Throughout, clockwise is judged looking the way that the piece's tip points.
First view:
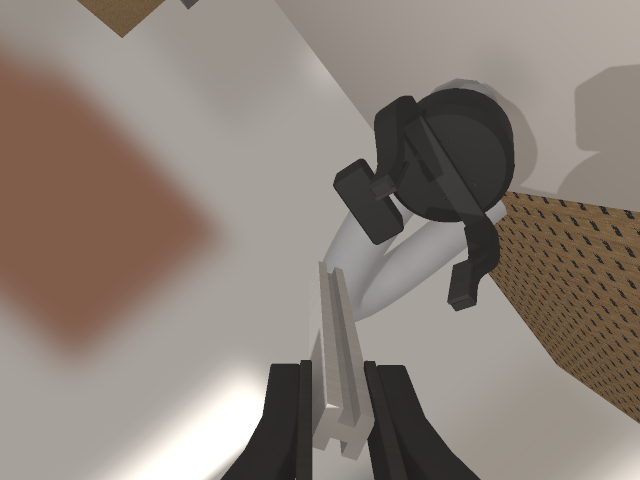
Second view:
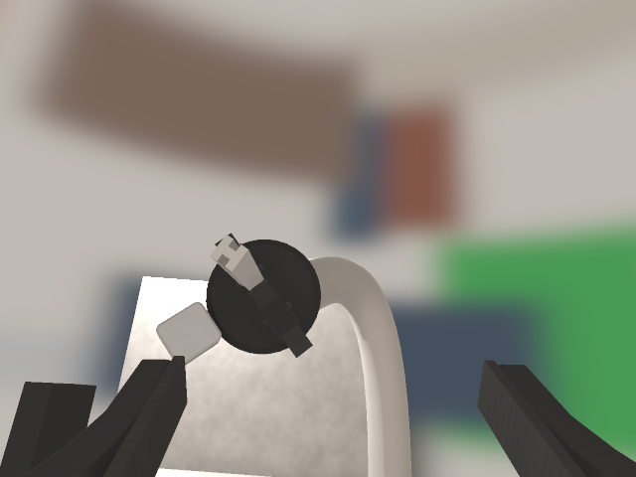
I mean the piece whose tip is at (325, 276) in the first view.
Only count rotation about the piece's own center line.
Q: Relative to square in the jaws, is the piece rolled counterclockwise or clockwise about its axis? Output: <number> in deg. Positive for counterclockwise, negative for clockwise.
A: -19
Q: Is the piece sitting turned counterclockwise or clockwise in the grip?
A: Clockwise
